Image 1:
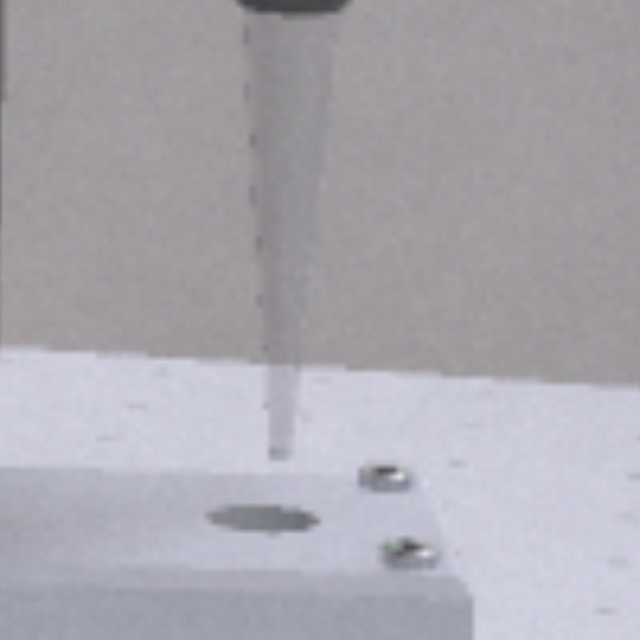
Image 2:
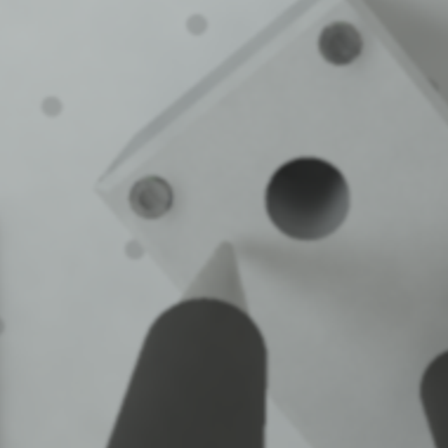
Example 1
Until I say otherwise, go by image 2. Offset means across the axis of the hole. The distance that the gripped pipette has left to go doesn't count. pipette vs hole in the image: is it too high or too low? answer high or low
low
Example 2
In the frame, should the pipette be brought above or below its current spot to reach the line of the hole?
Above
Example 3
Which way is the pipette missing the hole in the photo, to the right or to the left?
It's missing it to the left.
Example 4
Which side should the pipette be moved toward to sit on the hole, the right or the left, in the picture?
right
